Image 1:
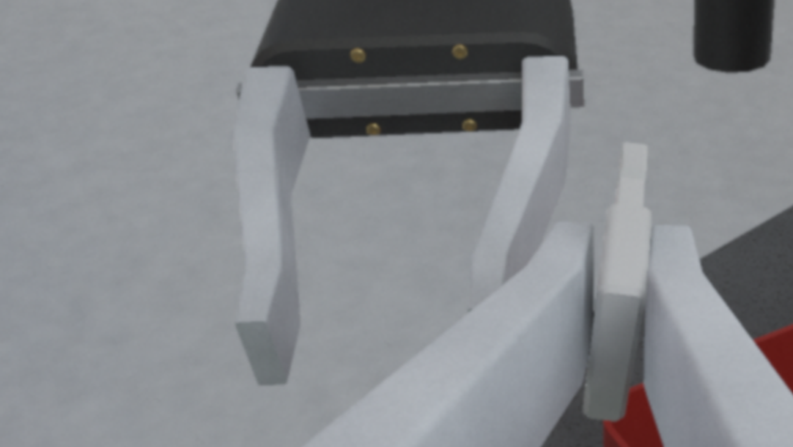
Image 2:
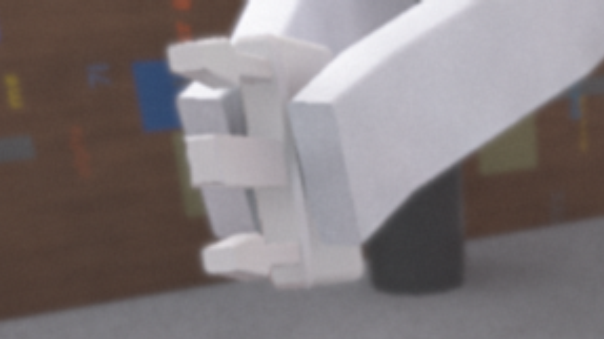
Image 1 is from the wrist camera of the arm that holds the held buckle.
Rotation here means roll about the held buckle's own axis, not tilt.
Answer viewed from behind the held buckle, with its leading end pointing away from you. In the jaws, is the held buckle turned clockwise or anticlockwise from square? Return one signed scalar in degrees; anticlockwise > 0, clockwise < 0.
-7
